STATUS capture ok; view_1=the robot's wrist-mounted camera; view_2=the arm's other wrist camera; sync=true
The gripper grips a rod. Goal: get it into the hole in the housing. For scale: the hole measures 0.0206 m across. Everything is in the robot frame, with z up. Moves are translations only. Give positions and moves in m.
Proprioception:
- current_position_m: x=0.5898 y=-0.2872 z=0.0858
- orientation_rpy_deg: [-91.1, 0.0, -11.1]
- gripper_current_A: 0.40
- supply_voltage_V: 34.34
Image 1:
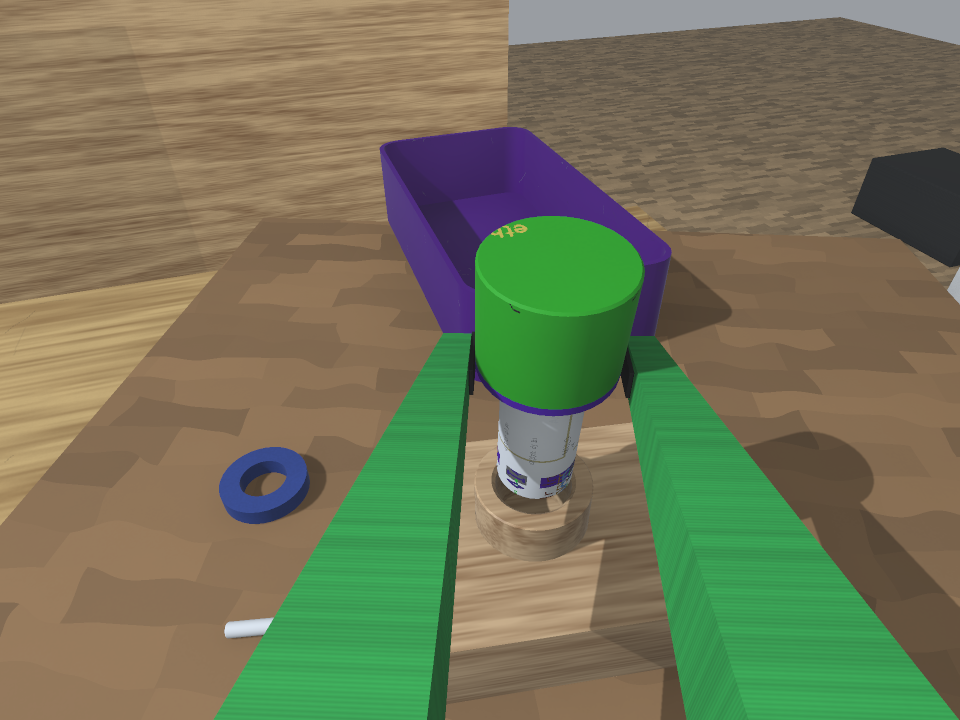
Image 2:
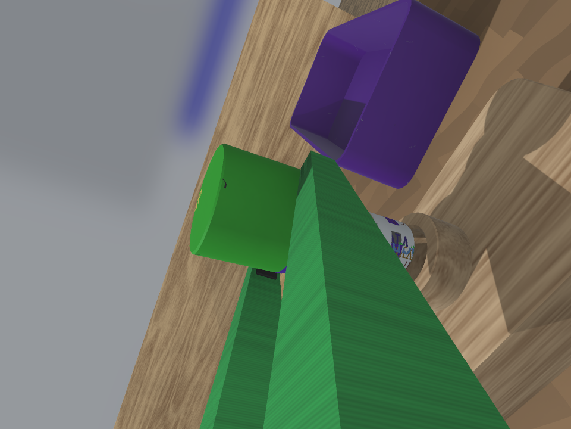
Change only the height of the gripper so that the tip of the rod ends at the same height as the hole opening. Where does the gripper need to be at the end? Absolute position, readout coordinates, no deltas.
x=0.5898 y=-0.2872 z=0.0827
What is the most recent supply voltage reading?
34.34 V
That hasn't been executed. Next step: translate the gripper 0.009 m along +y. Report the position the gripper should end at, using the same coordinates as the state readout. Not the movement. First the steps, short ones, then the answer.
Now at x=0.5898 y=-0.2872 z=0.0858
Move by x=0.0000 y=0.0090 z=0.0000
x: 0.5898 + 0.0000 = 0.5898
y: -0.2872 + 0.0090 = -0.2782
z: 0.0858 + 0.0000 = 0.0858
Answer: x=0.5898 y=-0.2782 z=0.0858
